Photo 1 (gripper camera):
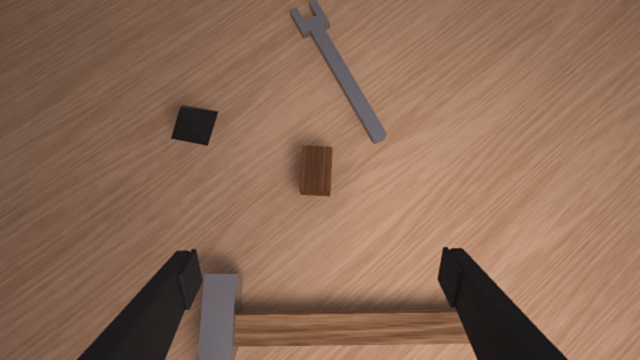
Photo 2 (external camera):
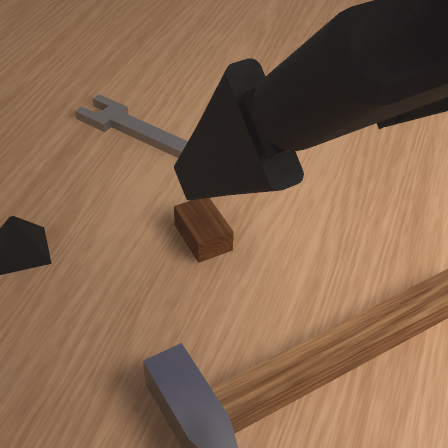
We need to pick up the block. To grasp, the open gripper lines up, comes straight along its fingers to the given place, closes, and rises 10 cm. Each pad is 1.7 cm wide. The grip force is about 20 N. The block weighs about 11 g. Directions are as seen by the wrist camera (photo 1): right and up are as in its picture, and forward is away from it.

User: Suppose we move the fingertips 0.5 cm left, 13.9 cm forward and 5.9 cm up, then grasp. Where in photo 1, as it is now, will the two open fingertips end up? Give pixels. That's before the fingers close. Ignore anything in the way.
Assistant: (254, 152) and (372, 151)

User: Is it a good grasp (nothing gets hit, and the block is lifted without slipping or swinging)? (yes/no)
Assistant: yes
